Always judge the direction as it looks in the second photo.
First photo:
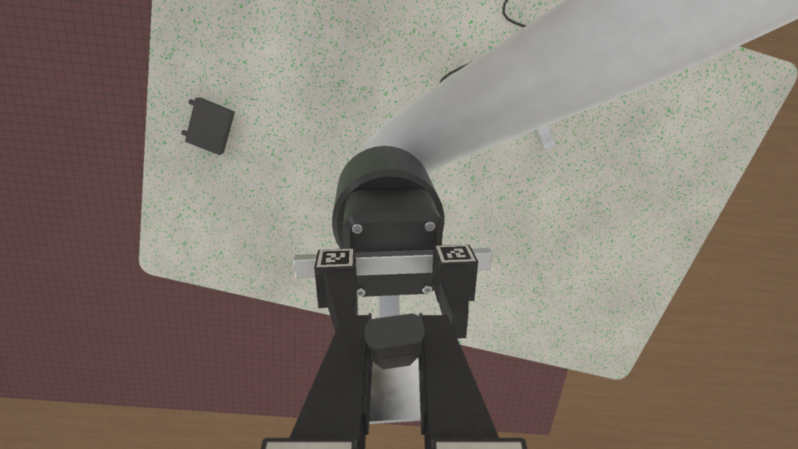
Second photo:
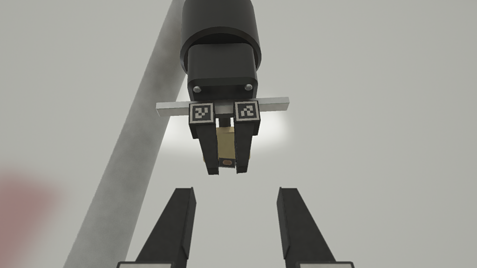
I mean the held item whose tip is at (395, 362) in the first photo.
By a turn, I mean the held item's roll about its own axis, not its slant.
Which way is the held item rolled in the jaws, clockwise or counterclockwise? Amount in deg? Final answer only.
7.9° clockwise

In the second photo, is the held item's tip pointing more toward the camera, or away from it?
Toward

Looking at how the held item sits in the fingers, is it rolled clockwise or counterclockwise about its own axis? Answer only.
Clockwise
